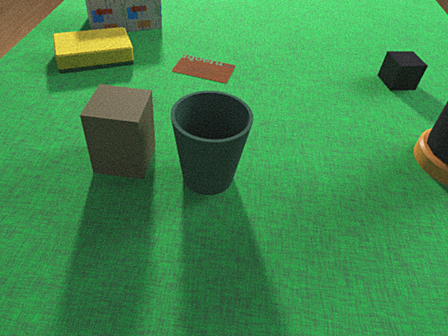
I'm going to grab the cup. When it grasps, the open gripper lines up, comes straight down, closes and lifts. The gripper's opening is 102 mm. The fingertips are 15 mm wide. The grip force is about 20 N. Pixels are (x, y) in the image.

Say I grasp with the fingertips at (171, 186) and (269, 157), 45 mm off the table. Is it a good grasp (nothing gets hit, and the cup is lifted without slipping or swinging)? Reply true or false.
false
